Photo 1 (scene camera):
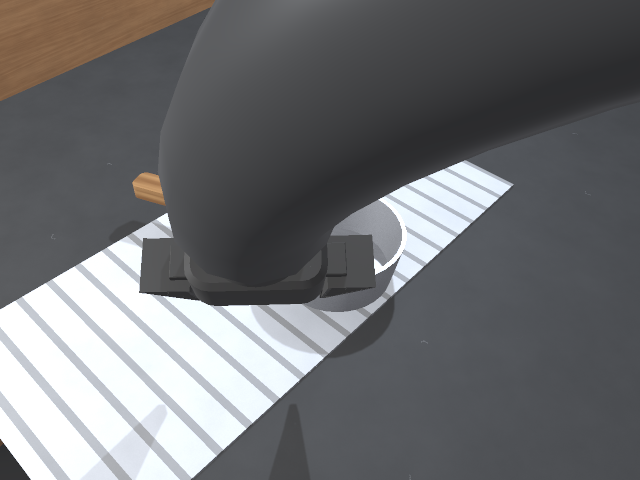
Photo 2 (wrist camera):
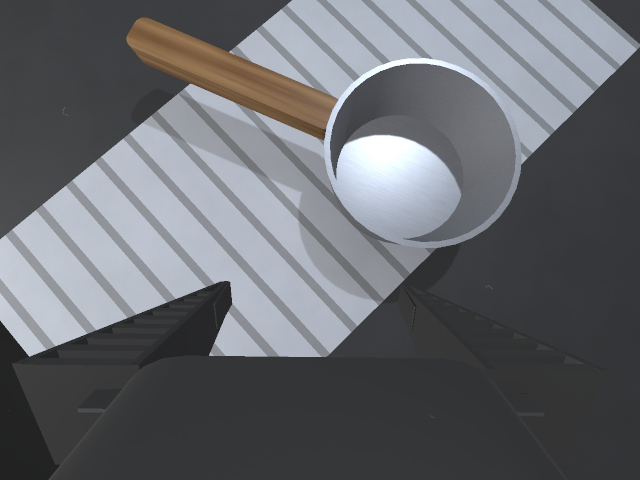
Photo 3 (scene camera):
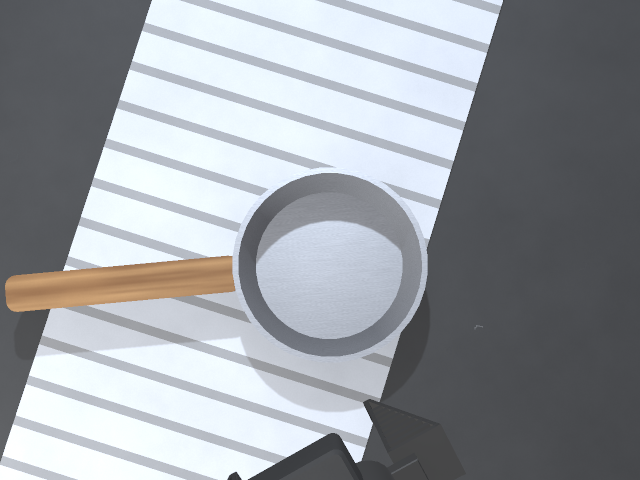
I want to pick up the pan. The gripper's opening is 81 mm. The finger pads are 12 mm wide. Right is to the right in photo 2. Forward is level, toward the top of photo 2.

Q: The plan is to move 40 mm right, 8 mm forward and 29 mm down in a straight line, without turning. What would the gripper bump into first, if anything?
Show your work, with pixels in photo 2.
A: Path of the gripper's tip: (315, 293) to (383, 276)
Height above the table: 66 mm to 37 mm
Nothing is in the way.
Answer: Nothing
